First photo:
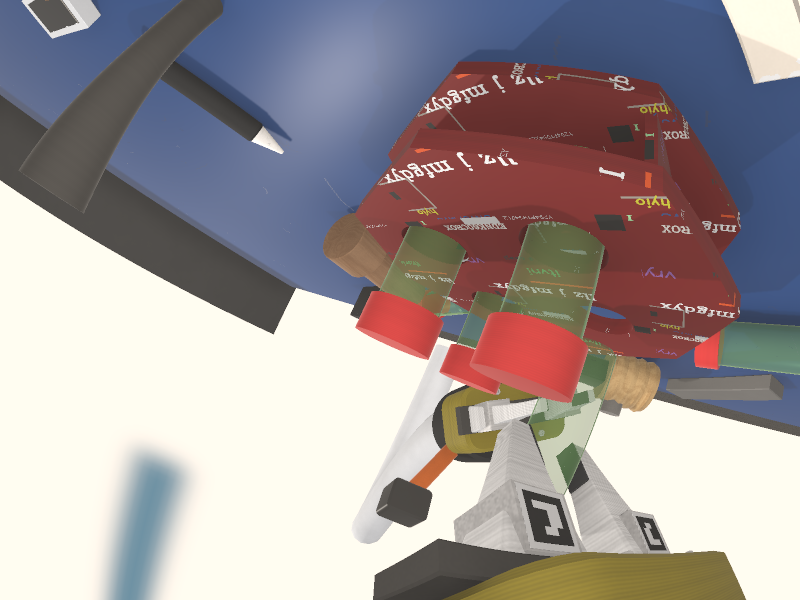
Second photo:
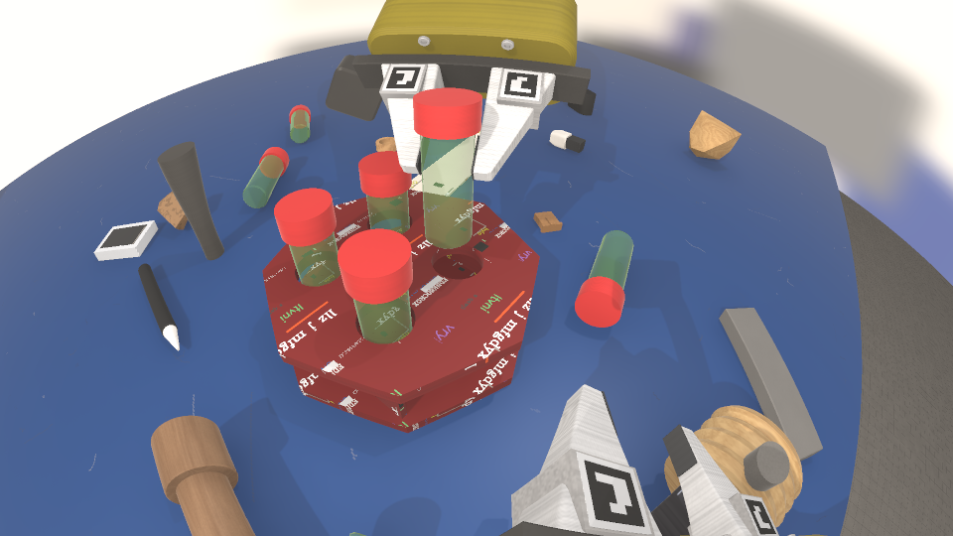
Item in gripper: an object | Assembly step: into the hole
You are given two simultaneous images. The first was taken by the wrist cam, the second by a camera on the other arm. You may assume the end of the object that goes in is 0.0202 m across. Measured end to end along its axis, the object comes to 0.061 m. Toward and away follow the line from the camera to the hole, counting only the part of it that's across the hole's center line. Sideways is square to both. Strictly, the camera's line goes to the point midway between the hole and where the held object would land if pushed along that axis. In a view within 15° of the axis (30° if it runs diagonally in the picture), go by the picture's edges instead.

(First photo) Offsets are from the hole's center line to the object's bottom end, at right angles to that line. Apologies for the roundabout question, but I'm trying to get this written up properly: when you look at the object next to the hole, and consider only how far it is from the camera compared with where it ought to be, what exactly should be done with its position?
Move it farther from the camera

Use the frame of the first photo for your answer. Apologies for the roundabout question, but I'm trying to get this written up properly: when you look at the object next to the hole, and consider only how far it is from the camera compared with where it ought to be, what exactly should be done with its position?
Move it farther from the camera

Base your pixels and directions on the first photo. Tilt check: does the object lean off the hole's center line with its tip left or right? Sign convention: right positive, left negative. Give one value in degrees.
+1.0

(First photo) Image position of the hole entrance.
(601, 320)

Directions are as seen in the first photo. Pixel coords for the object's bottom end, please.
(588, 347)

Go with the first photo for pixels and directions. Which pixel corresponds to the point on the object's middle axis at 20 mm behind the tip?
(568, 406)

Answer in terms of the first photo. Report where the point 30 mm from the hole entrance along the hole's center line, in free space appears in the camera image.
(575, 405)

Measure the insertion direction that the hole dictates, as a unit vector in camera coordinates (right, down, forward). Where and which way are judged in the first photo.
[0.40, -0.89, 0.20]

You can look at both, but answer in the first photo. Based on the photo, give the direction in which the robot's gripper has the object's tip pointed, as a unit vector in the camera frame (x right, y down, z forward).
[0.43, -0.88, 0.21]

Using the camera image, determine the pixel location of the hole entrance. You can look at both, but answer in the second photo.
(457, 260)

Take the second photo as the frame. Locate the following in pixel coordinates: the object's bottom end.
(448, 235)

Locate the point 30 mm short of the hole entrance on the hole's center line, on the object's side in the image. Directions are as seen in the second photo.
(460, 204)

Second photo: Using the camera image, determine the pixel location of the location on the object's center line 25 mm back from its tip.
(447, 185)

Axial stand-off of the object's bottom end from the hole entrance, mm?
11.7 mm

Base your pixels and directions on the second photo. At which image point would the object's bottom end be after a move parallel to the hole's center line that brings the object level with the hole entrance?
(448, 255)

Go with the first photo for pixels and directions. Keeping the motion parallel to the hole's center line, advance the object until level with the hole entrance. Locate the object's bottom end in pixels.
(597, 314)
